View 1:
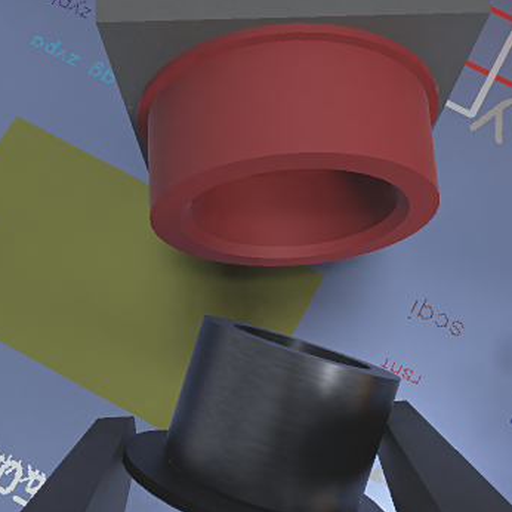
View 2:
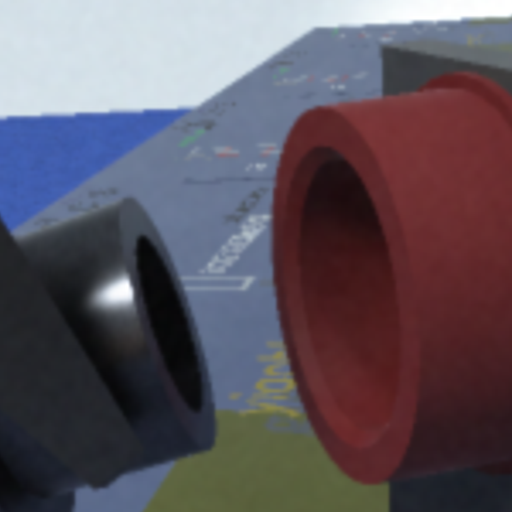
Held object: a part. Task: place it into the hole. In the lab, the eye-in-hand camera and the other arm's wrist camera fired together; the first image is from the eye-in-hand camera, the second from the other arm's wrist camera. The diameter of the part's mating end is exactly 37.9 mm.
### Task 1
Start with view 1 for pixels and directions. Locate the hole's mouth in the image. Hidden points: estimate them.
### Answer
[294, 220]
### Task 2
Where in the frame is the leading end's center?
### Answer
[302, 346]
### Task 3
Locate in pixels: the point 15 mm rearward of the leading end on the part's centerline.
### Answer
[277, 423]
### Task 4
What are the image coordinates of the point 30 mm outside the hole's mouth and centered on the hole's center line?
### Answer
[305, 374]
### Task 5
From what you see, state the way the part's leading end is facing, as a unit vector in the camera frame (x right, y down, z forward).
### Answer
[0.30, -0.95, -0.05]
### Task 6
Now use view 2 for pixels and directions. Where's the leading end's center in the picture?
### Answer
[170, 323]
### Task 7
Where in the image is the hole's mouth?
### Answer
[335, 298]
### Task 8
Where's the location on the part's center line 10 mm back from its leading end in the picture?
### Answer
[106, 344]
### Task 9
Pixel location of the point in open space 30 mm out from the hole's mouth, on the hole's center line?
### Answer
[136, 331]
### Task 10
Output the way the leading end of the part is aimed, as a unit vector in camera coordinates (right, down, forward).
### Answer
[0.91, -0.29, -0.29]
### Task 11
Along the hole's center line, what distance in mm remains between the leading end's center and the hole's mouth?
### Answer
24.8 mm
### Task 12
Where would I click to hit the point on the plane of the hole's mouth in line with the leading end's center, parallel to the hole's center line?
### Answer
[335, 296]
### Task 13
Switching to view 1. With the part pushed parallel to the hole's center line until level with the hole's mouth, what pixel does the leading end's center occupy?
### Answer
[293, 220]
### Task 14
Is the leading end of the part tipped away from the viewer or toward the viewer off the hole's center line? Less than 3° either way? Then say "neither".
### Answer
toward
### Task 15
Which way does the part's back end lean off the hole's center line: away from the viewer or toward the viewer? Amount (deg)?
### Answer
16° away
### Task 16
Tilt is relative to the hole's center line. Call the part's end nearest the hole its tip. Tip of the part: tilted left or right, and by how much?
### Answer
Right by 22°
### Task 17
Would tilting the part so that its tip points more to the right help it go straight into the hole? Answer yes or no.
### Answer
no
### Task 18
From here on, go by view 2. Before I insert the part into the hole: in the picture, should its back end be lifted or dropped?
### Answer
Lifted
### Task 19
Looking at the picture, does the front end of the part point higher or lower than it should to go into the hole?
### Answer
higher
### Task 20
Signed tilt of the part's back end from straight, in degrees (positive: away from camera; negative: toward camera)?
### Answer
+25°
